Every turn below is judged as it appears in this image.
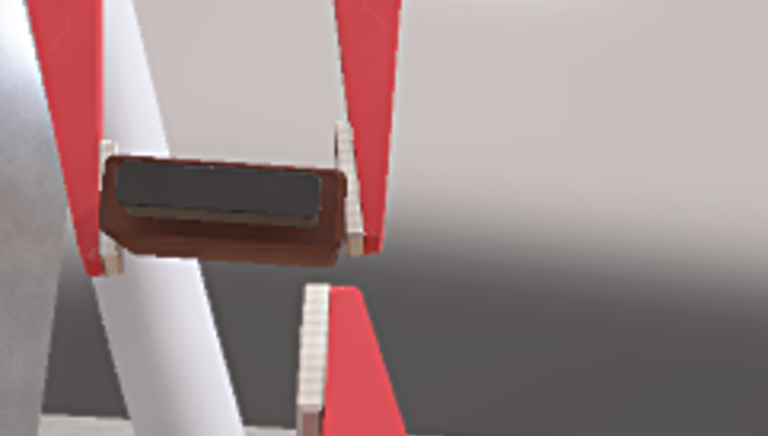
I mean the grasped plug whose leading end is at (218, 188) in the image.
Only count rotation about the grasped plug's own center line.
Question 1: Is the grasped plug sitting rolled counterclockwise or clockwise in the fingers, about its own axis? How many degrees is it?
Clockwise, 9°
